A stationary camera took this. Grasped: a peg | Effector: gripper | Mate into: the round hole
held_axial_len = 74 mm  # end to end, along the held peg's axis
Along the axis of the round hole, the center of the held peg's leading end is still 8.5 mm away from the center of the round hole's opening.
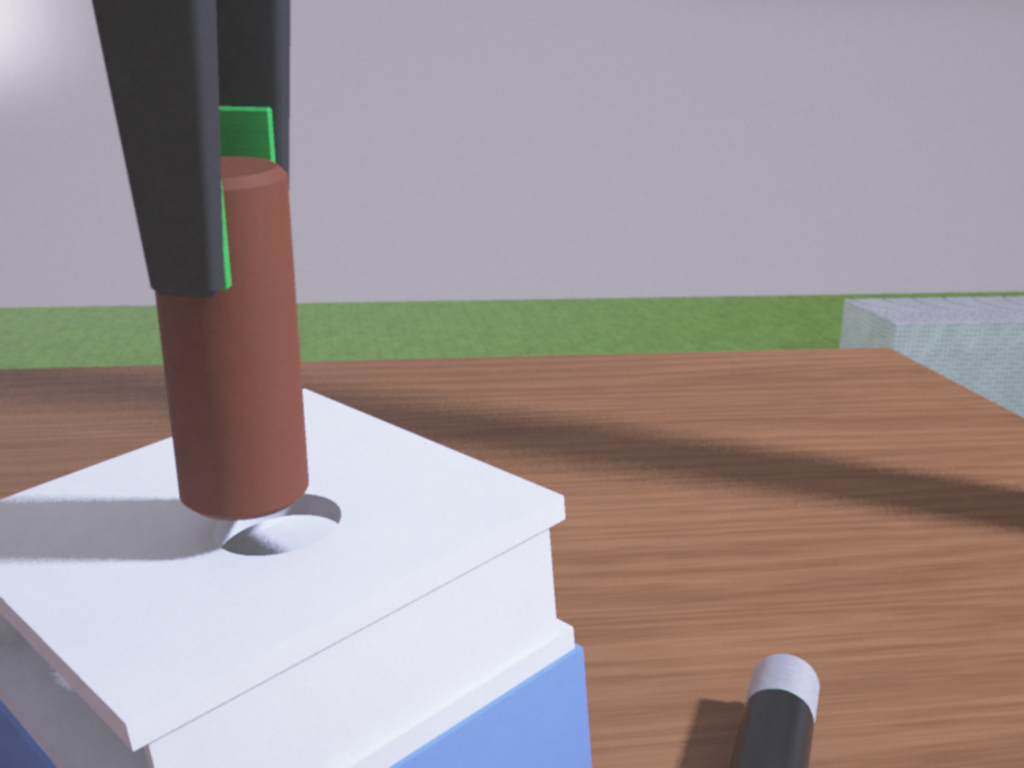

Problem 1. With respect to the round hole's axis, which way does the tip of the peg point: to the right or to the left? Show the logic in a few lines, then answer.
Tip at (245, 494)
30 mm back along its center line: (233, 370)
If it were straight, that would be at (221, 371)
The difference has a component of 11.8 px to the right
At about 4.78 px/mm, that's 11.8 / 4.78 = 2.5 mm
Its tail end leans asin(2.5 / 30) = 5° that way, so its tip points to the left
So: Left
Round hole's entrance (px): (278, 523)
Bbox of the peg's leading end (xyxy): [189, 471, 300, 520]
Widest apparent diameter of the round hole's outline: 130 px
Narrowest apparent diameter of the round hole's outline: 58 px
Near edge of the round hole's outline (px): (284, 553)
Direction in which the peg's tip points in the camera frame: [0.00, 0.93, 0.37]
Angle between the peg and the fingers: 0 degrees
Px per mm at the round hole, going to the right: 4.5
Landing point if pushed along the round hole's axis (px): (251, 527)
